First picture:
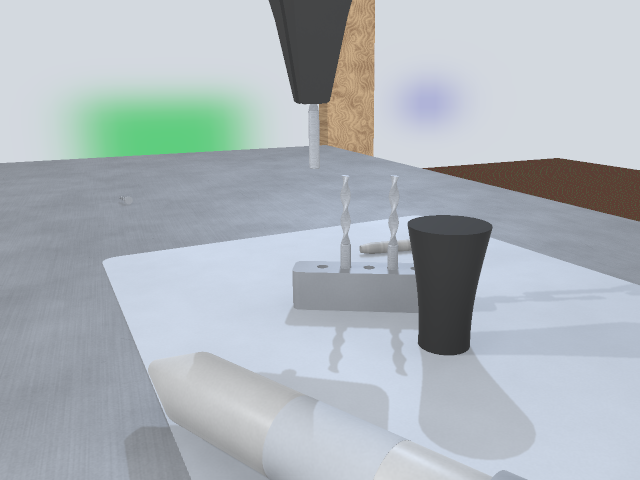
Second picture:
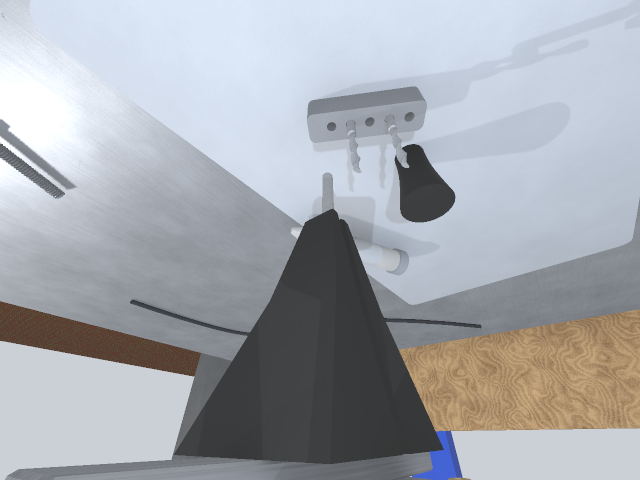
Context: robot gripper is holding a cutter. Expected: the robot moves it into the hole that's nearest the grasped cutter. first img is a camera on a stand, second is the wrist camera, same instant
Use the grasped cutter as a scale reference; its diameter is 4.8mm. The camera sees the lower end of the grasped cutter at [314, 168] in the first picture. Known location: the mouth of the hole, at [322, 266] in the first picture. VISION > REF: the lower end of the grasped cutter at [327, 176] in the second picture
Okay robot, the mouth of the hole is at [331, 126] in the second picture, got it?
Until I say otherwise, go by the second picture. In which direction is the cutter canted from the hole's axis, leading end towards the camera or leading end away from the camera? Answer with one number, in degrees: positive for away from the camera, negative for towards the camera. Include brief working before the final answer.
Leading end at [327, 176]
20 mm back along its center line: [328, 205]
If it were straight, that would be at [328, 206]
The difference has a component of 0.8 px towards the camera
At about 1.75 px/mm, that's 0.8 / 1.75 = 0.5 mm
Its back end leans asin(0.5 / 20) = 1° that way, so its leading end points away from the camera
So: 1
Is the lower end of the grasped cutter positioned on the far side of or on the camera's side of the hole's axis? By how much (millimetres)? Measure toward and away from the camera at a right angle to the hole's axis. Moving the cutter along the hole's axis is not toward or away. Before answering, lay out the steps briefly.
The second picture: leading end at [327, 176], hole at [331, 126]
The first picture: leading end at [314, 168], hole at [322, 266]
Let g be the gap along the axis, d the offset away from the second picture's camera, and s the offset to the right in the second picture
s ≈ -3.1 mm
In the second picture it looks 20.9 mm out along the axis: 0.46 g + 0.89 d + 0.02 s = 20.9
In the first picture it looks 44.4 mm out along the axis: 0.95 g - 0.31 d - 0.06 s = 44.4
Solving: g = 46.4 mm, d = -0.4 mm
So: 0.4 mm to the camera's side
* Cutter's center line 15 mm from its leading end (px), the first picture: [314, 135]
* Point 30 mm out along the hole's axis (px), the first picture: [321, 204]
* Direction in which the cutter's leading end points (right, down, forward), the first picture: [0.01, 0.97, 0.25]
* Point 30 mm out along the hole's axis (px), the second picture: [333, 156]
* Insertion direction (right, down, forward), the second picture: [0.00, -0.78, 0.62]
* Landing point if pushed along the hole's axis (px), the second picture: [326, 126]
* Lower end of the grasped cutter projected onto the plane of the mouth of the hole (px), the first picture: [316, 265]
